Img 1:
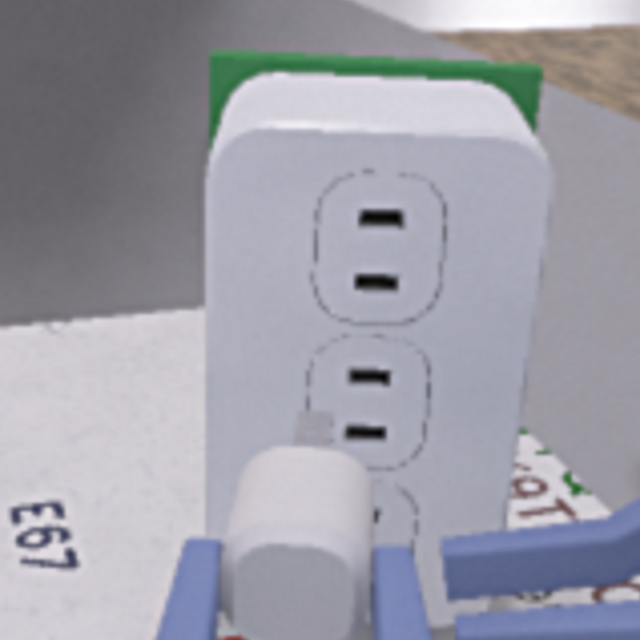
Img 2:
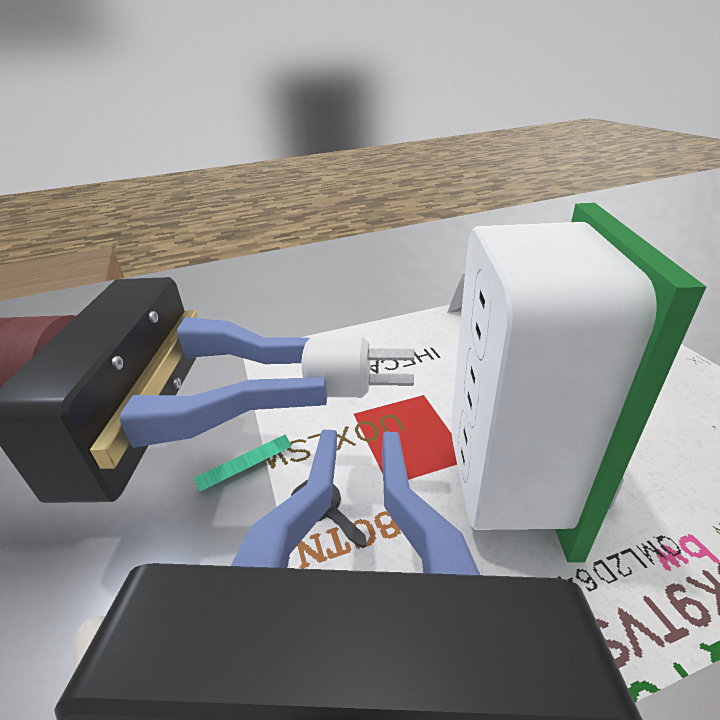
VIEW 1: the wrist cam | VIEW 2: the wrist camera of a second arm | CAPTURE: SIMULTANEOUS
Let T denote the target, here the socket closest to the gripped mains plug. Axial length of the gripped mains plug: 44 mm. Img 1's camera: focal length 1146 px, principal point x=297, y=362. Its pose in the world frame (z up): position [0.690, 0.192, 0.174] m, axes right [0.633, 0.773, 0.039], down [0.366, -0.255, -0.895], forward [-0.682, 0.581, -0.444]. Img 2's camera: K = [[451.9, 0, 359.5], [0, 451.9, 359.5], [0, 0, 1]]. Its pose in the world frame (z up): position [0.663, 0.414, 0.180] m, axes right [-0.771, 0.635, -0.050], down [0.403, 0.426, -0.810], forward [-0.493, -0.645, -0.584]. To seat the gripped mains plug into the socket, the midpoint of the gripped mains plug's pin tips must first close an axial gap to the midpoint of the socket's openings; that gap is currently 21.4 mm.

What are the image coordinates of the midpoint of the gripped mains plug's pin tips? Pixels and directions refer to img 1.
x=315, y=444
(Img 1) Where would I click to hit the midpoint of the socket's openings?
x=367, y=405
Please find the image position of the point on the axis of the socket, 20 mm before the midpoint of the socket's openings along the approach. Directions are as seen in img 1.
x=371, y=457
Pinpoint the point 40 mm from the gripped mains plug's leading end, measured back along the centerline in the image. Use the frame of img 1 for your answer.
x=295, y=579
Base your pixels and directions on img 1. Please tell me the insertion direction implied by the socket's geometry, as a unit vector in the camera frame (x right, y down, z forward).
[0.02, -0.44, 0.90]
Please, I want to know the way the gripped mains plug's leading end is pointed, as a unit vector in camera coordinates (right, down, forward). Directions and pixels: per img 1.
[0.09, -0.44, 0.89]
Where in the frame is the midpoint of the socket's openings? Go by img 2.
x=471, y=388
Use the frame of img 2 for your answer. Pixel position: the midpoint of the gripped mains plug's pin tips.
x=414, y=367
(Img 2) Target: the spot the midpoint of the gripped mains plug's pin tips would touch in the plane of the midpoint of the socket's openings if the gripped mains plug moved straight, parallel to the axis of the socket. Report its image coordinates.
x=467, y=365
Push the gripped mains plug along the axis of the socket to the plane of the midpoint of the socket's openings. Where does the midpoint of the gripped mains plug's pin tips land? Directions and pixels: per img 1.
x=316, y=389
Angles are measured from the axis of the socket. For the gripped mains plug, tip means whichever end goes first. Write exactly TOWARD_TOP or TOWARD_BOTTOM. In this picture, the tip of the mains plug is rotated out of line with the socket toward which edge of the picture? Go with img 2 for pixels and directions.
TOWARD_BOTTOM
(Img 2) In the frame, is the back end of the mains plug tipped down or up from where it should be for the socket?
up
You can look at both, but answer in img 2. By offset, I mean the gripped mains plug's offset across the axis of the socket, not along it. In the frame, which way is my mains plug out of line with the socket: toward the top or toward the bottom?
top
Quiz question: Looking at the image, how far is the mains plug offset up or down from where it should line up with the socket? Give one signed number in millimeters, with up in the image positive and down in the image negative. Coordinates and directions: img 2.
+8.8 mm
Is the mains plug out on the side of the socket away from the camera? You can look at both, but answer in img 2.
Yes
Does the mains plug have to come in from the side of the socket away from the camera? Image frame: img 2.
Yes
